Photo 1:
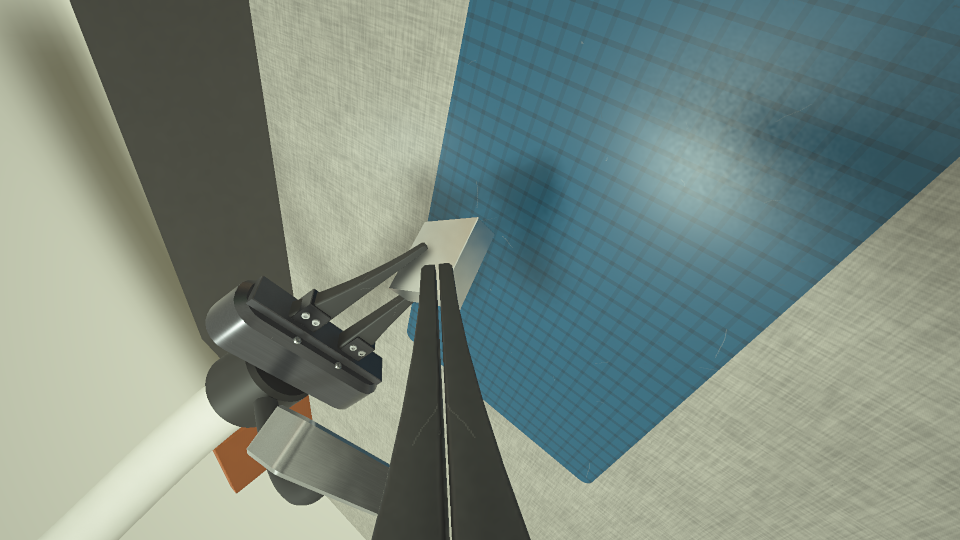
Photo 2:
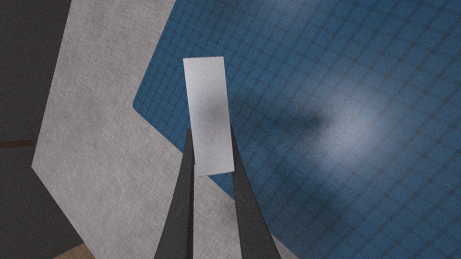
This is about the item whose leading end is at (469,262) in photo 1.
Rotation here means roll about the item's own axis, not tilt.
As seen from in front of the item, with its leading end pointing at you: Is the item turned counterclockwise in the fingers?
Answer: yes
